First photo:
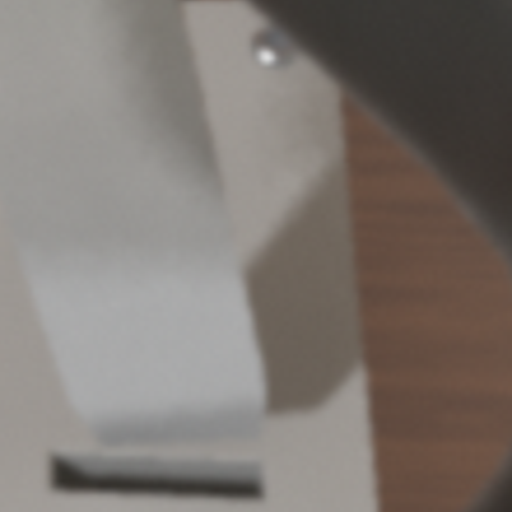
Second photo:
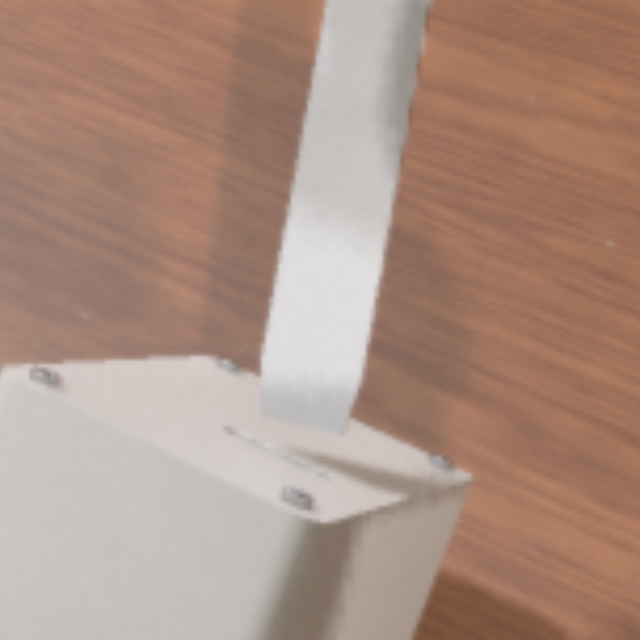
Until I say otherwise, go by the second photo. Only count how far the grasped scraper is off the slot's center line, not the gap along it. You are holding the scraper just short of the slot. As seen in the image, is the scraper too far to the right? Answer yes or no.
Yes
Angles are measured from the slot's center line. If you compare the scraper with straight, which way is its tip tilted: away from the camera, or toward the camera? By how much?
Toward the camera, 3 degrees
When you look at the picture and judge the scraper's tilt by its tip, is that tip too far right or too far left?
The tip is too far right.
